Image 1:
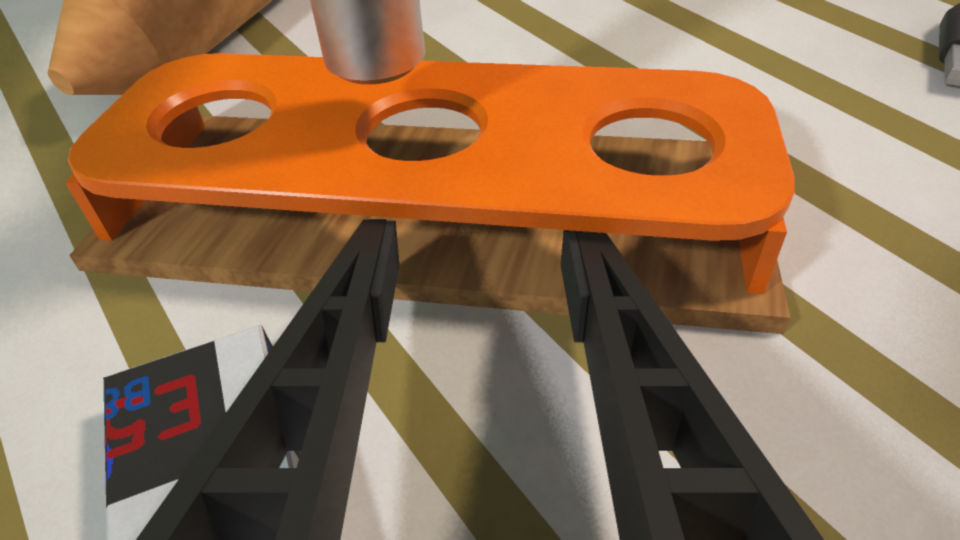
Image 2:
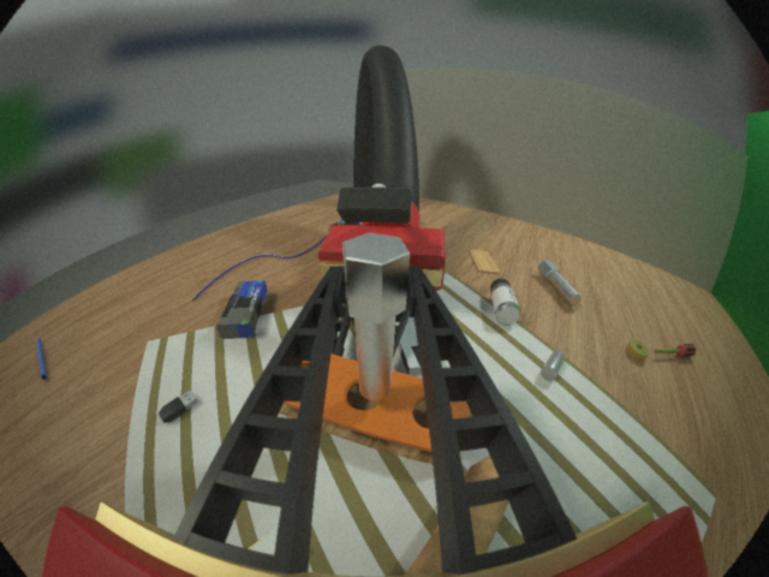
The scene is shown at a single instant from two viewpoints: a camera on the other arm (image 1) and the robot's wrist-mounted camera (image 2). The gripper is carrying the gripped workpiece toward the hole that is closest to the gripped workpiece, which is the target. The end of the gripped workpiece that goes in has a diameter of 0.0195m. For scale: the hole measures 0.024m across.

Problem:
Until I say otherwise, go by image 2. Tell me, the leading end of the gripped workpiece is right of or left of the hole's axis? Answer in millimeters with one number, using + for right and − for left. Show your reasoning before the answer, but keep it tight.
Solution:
Leading end at (375, 389), hole at (364, 394)
Gap along the axis ≈ 11.6 mm
Pushed straight in, it lands at (375, 399)
Its miss has a component of 10.7 px right
Scale that way ≈ 1.52 px/mm
Offset = 10.7 / 1.52 = 7.0 mm
So: +7.0
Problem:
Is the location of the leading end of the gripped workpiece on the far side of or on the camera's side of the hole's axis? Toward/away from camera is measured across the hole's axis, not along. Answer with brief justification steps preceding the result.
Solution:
Image 2: leading end at (375, 389), hole at (364, 394)
Image 1: leading end at (376, 64), hole at (421, 122)
Let g be the gap along the axis, d the offset away from image 2's camera, and s the offset to the right in image 2
s ≈ 7.0 mm
In image 2 it looks 2.6 mm out along the axis: 0.55 g + 0.83 d - 0.03 s = 2.6
In image 1 it looks 11.8 mm out along the axis: 0.85 g - 0.52 d - 0.04 s = 11.8
Solving: g = 11.6 mm, d = -4.3 mm
So: Camera's side
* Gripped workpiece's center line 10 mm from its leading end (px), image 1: (367, 14)
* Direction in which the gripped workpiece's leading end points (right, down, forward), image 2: [0.00, 0.82, 0.57]
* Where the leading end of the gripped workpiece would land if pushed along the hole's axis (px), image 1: (385, 116)
